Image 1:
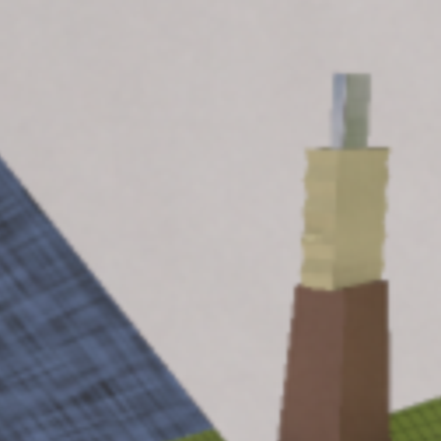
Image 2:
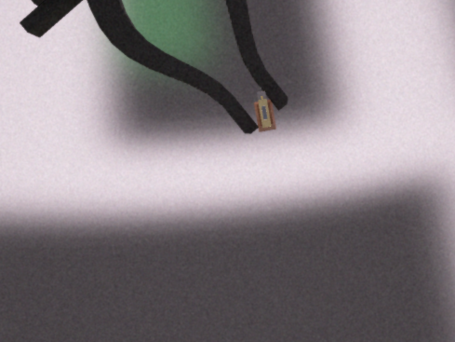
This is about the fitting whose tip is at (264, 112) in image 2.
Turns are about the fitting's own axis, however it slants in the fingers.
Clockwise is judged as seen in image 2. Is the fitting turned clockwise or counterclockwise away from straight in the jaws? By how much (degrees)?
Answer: Clockwise, 29°

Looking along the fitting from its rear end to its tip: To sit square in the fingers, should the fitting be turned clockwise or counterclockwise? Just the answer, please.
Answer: Clockwise

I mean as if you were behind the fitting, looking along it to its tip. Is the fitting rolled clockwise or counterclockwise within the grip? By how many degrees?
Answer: Counterclockwise, 29°
